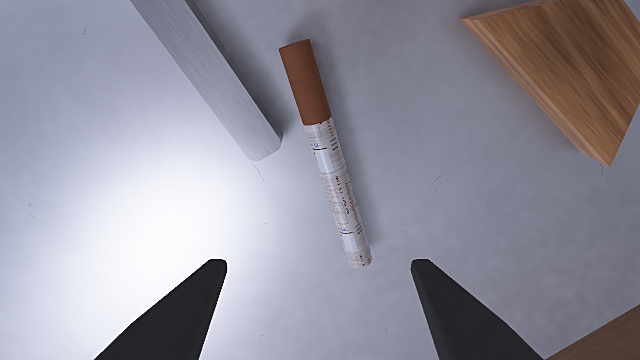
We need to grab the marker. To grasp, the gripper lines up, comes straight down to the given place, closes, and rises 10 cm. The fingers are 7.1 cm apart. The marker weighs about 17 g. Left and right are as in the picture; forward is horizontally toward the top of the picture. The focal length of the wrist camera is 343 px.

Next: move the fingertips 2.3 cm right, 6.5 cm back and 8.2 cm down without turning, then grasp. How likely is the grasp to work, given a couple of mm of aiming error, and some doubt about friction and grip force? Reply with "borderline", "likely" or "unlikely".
unlikely

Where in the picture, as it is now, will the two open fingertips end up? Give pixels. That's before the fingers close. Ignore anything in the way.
(301, 261) and (405, 261)

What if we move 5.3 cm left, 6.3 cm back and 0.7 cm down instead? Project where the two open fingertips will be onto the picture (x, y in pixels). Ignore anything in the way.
(137, 359) and (284, 359)

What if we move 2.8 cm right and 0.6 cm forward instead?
(299, 253) and (486, 254)

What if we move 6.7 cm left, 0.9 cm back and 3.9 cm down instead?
(113, 228) and (255, 228)

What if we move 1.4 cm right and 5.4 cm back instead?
(272, 359) and (428, 359)

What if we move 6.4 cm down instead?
(254, 189) and (383, 189)

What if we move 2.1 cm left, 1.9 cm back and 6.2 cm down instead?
(219, 220) and (343, 220)
